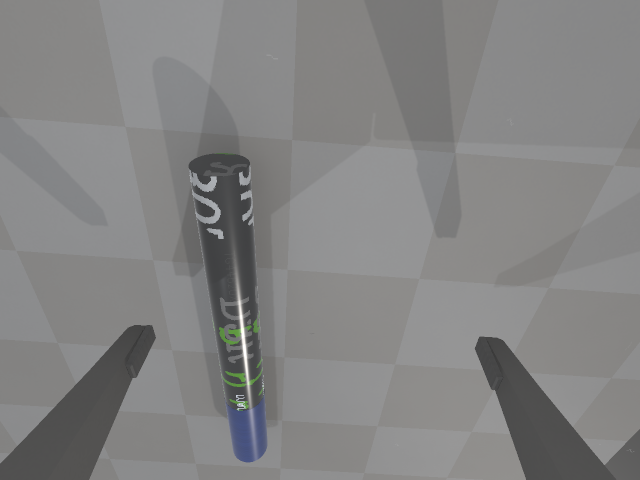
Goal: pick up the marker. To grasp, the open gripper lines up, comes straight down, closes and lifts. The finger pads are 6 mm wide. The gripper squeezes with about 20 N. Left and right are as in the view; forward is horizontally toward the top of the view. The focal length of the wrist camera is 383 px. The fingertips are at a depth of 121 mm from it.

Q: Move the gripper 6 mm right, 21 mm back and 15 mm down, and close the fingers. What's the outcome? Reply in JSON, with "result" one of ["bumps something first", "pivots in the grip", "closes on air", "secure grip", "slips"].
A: {"result": "secure grip"}

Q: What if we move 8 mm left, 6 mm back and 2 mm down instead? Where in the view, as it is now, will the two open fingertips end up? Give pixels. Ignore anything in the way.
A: (138, 339) and (446, 349)
